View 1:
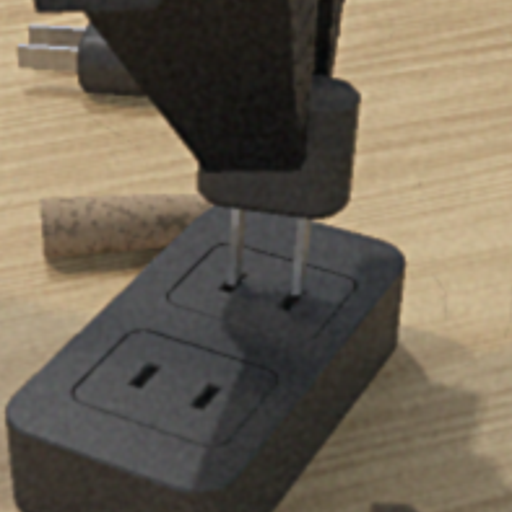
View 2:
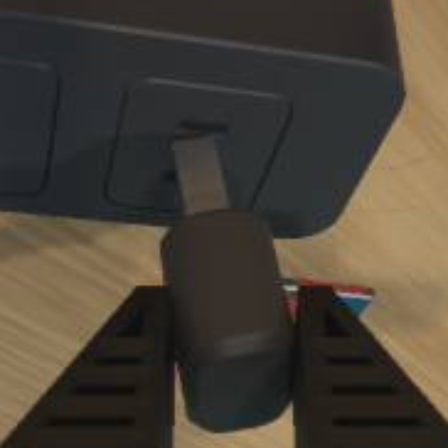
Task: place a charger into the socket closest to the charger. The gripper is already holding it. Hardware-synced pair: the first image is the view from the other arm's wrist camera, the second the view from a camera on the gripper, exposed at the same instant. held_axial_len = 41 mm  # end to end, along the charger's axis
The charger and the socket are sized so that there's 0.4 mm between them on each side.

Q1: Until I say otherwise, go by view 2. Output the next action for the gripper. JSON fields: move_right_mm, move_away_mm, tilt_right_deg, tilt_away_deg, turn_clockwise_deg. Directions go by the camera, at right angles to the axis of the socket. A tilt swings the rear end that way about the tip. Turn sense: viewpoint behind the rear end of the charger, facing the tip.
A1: {"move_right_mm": 0.1, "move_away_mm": -0.8, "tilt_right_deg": -8, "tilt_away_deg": 0, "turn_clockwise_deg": 13}
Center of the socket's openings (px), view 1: [262, 290]
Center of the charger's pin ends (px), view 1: [266, 284]
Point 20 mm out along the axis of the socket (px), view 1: [265, 201]
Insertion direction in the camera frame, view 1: [0.02, 0.77, 0.64]
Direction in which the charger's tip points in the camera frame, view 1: [-0.03, 0.85, 0.52]
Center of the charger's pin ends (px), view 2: [193, 166]
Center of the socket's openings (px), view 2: [193, 154]
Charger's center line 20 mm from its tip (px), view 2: [216, 272]
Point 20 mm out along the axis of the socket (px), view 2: [197, 261]
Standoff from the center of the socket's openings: 1.6 mm
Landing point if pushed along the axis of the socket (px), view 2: [193, 158]
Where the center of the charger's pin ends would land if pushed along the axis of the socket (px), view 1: [266, 291]
